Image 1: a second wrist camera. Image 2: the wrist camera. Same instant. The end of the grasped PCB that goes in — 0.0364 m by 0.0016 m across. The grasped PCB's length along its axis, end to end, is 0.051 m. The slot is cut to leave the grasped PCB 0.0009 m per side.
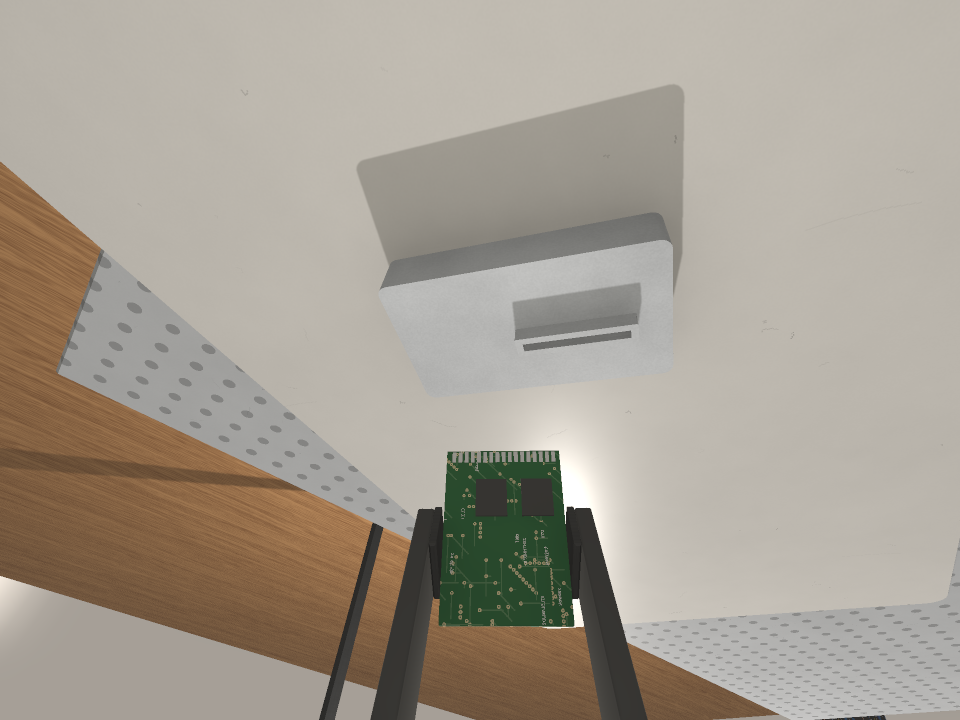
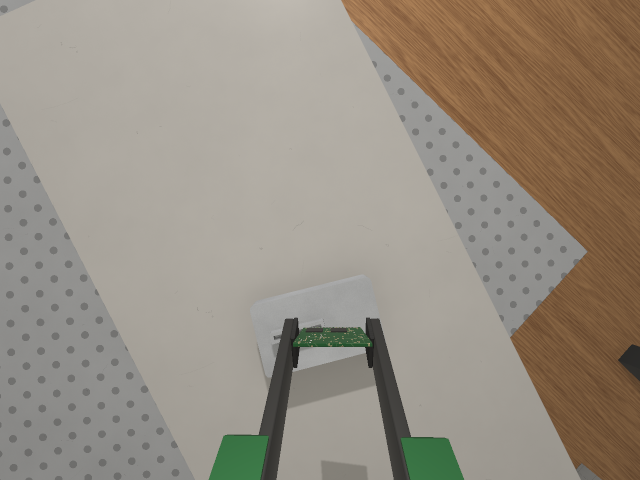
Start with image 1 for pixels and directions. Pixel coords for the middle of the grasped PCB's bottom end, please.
(502, 451)
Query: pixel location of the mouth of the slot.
(576, 341)
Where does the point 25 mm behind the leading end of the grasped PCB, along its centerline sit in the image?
(504, 529)
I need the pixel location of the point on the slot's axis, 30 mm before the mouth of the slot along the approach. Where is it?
(579, 405)
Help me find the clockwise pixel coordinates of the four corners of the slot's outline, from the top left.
(522, 344), (631, 330), (631, 337), (524, 351)
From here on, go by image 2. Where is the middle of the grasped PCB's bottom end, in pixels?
(331, 328)
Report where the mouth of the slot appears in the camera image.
(297, 332)
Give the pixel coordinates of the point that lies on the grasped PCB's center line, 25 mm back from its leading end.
(332, 335)
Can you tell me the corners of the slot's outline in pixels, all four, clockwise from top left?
(273, 336), (320, 324), (321, 328), (274, 340)
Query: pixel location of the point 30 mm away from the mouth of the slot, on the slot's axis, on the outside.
(295, 347)
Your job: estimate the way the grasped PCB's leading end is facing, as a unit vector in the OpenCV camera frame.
[0.05, 0.18, 0.98]
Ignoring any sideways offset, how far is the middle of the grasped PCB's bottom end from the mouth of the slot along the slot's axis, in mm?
39 mm
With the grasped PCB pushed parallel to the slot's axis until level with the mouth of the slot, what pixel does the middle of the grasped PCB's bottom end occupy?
(327, 312)
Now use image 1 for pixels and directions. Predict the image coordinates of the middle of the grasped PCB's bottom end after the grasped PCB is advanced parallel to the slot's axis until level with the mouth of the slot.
(509, 368)
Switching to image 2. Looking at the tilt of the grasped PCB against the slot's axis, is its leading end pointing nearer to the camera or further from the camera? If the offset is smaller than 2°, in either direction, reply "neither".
further
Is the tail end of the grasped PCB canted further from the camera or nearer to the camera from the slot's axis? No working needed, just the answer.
nearer
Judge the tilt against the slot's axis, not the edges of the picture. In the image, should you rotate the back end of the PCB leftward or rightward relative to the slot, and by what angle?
Rightward, 4°
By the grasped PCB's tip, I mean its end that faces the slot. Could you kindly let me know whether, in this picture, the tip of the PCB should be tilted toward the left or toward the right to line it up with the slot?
The tip should be tilted toward the left.
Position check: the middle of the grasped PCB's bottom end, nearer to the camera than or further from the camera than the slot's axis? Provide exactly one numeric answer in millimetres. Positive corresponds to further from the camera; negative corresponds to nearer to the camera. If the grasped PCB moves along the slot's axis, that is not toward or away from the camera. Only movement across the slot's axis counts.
-14
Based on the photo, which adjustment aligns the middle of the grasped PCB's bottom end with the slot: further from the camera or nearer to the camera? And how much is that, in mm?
14 mm further
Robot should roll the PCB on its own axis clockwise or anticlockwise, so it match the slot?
anticlockwise
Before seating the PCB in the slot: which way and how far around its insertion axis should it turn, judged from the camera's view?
counterclockwise 13°
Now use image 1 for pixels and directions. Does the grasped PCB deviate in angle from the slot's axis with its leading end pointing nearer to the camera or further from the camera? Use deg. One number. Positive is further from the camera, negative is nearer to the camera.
-10
